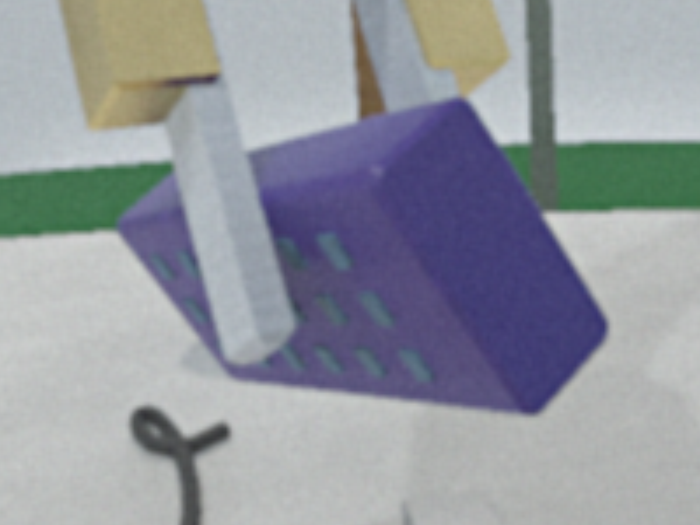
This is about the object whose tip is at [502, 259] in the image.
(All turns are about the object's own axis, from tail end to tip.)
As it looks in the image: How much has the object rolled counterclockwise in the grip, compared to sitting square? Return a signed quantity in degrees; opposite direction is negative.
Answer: 31
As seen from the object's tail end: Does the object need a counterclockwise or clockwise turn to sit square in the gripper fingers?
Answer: Counterclockwise
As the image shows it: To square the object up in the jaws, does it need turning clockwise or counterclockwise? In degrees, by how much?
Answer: Clockwise, 31°
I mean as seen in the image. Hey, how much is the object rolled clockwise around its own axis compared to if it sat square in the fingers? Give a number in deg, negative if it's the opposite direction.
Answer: -31
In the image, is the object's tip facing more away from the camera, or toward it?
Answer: Toward
